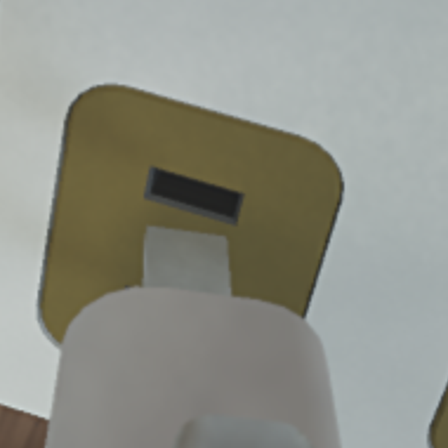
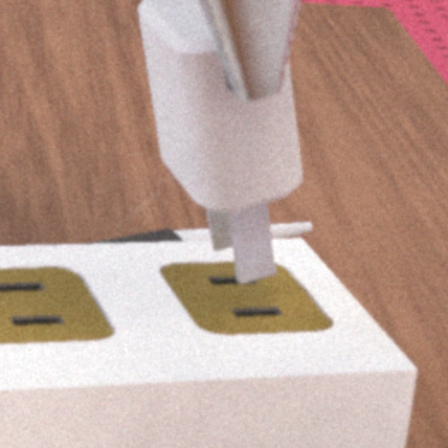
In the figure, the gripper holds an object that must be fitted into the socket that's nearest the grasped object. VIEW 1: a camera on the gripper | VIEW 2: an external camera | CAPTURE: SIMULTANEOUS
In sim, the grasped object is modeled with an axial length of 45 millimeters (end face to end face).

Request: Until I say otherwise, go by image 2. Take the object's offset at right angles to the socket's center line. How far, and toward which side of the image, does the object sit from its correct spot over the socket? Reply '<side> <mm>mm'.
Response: left 0.8mm
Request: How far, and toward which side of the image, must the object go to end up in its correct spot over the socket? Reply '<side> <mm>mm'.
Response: right 0.8mm
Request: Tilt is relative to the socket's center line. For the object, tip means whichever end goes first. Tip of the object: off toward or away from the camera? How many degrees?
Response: Away, 7°
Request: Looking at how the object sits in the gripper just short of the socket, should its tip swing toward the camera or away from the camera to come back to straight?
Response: Its tip should swing 7° toward the camera.
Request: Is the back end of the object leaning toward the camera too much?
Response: Yes
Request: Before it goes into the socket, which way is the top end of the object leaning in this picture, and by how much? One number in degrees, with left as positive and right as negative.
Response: 13°
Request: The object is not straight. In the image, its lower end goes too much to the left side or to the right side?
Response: right
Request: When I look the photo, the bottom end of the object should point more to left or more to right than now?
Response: left
